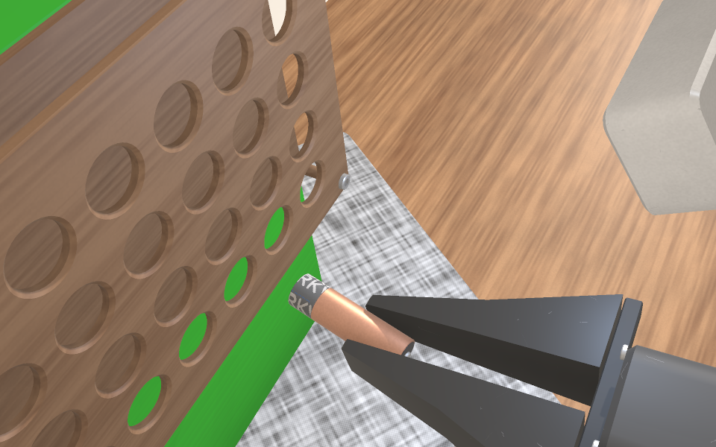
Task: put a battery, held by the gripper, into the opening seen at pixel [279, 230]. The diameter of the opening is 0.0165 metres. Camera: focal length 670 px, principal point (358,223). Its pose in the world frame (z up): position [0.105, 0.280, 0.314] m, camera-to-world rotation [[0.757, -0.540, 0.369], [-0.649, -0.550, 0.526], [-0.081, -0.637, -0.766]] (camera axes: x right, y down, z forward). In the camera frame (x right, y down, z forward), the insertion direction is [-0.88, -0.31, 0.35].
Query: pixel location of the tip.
(299,289)
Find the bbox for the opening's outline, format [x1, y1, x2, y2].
[266, 207, 291, 252]
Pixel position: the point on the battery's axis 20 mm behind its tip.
(339,315)
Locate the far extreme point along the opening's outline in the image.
(288,234)
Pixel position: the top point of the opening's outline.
(287,208)
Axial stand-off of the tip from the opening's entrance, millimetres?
1.3 mm
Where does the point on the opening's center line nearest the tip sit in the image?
(282,231)
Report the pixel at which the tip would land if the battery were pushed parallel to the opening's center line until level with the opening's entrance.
(296,287)
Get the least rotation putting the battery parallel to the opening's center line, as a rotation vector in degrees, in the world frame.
[-5, -2, 8]
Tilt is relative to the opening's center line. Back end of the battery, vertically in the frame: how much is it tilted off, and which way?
10°, down
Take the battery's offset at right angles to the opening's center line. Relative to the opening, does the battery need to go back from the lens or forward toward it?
Forward toward the lens, 32.9 mm.
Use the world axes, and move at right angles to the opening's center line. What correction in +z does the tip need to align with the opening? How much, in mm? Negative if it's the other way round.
37.4
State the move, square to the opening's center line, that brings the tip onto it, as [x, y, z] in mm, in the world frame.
[-0.8, -0.3, 37.4]
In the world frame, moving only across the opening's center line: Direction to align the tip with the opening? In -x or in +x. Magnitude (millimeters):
0.8 mm -x
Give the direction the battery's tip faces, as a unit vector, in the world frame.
[-0.23, 0.97, 0.09]
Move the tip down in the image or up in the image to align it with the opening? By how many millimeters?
17.7 mm up
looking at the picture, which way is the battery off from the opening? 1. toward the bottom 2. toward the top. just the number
1
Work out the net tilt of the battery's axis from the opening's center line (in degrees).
10
